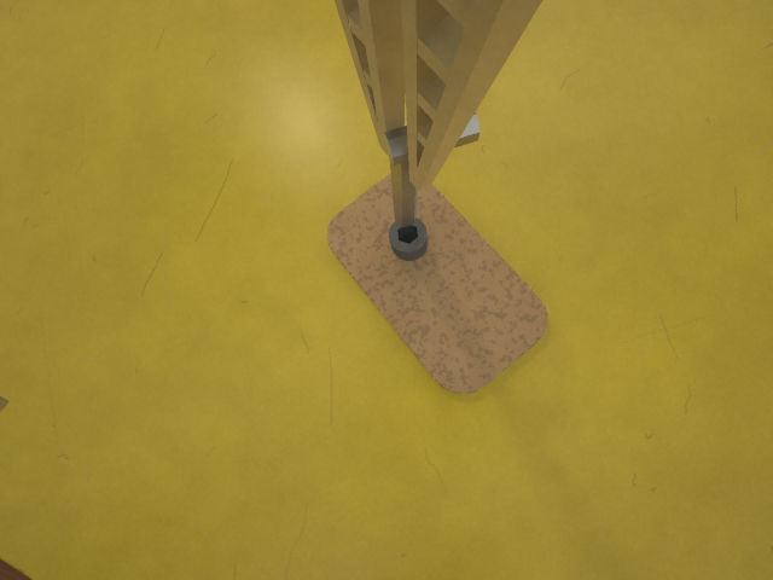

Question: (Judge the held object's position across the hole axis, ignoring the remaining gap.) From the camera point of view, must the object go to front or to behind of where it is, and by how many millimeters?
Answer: To front, 2 mm
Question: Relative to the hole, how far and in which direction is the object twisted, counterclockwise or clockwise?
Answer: It's twisted 22° clockwise.
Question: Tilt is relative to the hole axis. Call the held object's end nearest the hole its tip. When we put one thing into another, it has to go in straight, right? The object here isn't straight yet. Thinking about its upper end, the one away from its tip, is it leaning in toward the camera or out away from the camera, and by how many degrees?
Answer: In toward the camera, 5 degrees.
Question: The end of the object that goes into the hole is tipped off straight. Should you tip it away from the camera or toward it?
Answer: toward
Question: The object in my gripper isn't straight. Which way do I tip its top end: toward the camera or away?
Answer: Away from the camera.
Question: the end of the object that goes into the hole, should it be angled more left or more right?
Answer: right
